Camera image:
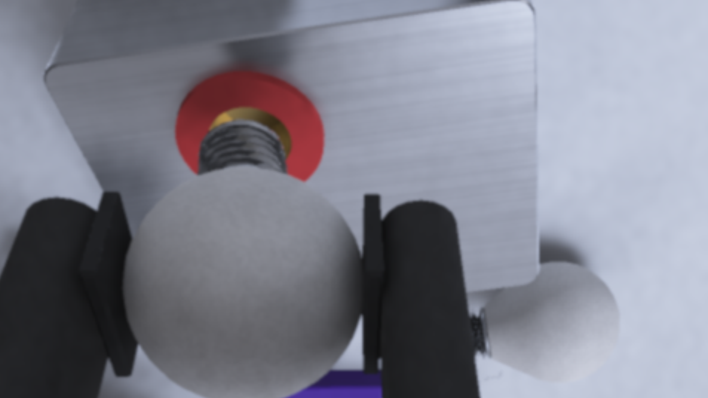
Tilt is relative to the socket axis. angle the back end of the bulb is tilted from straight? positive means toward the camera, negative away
+7°
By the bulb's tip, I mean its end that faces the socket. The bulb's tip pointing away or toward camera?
away
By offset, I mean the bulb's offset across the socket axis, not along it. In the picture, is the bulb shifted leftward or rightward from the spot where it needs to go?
It's shifted leftward.
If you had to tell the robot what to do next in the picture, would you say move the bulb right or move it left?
I'd say move it right.
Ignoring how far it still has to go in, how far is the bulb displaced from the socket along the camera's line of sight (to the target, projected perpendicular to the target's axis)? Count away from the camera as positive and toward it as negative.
-7.6 mm
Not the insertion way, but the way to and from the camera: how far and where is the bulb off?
7.6 mm too close to the camera
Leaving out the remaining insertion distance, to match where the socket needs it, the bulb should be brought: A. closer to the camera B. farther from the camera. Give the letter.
B
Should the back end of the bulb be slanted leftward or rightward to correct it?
It should be slanted leftward.
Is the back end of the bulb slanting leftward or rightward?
It slants rightward.
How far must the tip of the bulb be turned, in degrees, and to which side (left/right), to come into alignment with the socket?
5 degrees, right
